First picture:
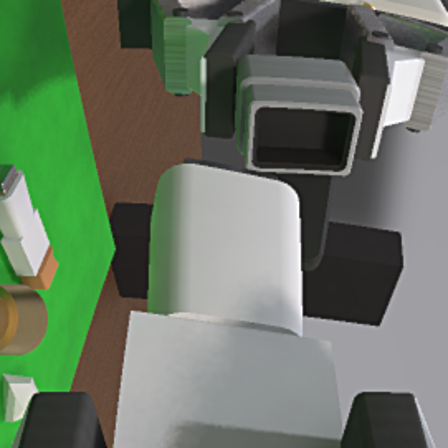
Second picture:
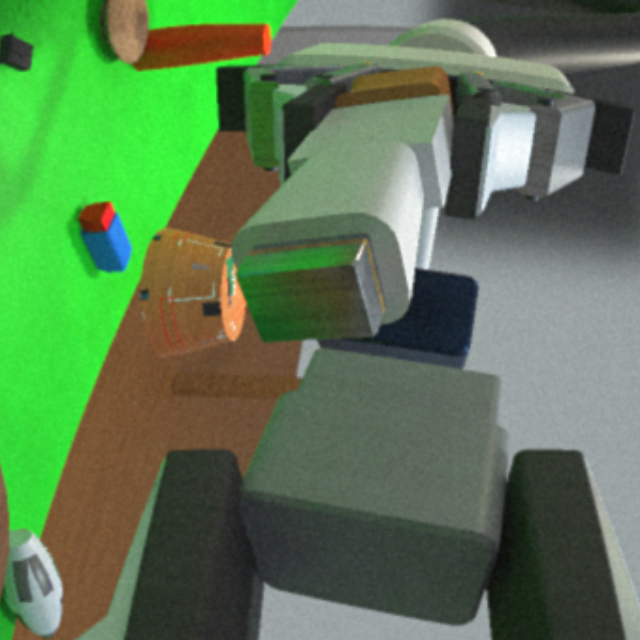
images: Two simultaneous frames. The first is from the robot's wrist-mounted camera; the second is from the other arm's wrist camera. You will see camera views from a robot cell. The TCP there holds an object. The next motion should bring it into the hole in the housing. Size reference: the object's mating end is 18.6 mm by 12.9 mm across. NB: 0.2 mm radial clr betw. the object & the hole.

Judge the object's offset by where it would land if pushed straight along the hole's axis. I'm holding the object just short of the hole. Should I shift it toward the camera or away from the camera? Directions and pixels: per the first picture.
I should shift it toward the camera.
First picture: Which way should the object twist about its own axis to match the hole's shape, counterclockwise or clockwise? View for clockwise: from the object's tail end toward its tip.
counterclockwise
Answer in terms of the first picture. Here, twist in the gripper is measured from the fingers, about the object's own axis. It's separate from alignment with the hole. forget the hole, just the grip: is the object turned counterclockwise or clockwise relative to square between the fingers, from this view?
clockwise
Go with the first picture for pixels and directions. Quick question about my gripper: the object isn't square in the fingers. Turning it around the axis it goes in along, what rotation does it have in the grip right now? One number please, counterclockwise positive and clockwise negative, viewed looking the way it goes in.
-13.1°
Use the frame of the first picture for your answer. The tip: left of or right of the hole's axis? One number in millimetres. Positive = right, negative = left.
-17.5
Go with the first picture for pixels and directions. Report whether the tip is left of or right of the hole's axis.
left
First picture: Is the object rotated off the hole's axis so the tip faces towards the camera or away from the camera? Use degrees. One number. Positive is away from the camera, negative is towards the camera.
0.3
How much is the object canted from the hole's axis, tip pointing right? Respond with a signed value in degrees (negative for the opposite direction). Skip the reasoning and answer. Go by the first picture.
1.5
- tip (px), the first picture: (223, 190)
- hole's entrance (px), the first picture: (303, 140)
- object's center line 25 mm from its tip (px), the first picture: (223, 276)
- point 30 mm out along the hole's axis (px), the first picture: (325, 228)
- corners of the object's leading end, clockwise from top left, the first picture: (185, 157), (275, 174), (258, 221), (174, 206)
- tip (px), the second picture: (304, 306)
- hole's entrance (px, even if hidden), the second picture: (405, 409)
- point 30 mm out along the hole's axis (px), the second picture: (438, 282)
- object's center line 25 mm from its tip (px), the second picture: (345, 221)
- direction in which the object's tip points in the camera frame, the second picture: [-0.19, 0.76, -0.62]
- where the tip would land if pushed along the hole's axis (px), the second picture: (278, 358)
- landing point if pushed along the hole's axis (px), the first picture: (222, 160)
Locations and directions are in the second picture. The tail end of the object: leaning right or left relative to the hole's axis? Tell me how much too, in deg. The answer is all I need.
1.5 degrees left
